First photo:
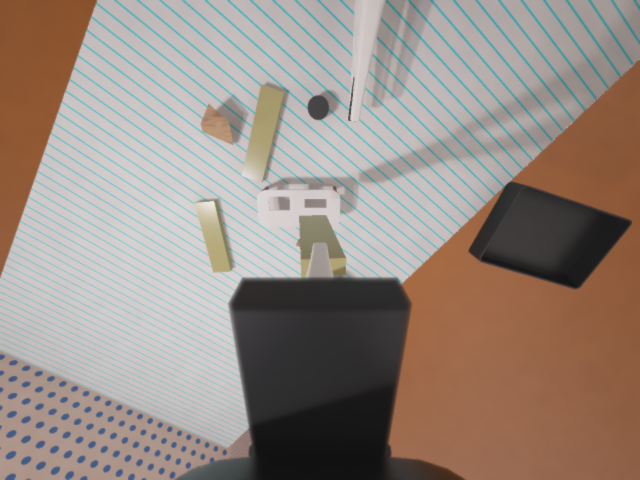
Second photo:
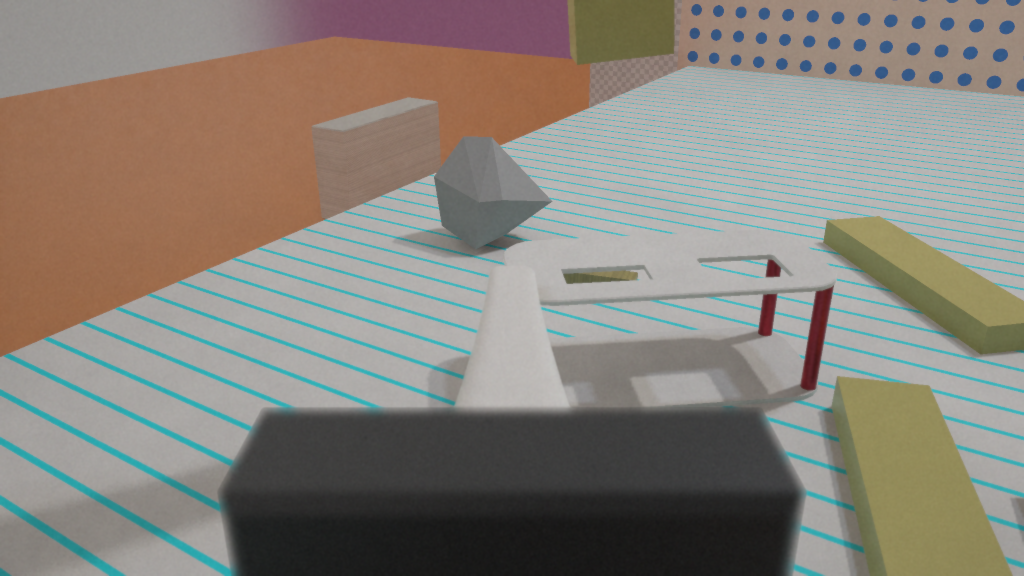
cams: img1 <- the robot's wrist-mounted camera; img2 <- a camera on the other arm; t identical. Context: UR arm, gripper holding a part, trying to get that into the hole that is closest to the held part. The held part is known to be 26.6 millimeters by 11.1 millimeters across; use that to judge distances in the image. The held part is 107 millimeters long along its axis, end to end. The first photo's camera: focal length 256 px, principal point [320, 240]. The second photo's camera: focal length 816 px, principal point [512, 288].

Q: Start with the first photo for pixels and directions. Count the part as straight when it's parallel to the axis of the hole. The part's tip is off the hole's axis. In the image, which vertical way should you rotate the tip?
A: Up
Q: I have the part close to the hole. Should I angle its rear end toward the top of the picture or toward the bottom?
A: Bottom
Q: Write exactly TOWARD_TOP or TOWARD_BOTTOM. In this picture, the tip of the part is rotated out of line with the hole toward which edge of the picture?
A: TOWARD_BOTTOM
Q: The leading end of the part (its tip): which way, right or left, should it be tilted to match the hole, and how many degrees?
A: Right, 5°
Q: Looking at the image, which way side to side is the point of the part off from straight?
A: Left
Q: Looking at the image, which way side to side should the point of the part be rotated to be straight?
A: Right
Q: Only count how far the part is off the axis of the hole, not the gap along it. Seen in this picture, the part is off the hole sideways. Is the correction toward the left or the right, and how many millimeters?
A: Toward the right, 1.6 mm
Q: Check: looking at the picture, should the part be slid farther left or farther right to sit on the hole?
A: Farther right
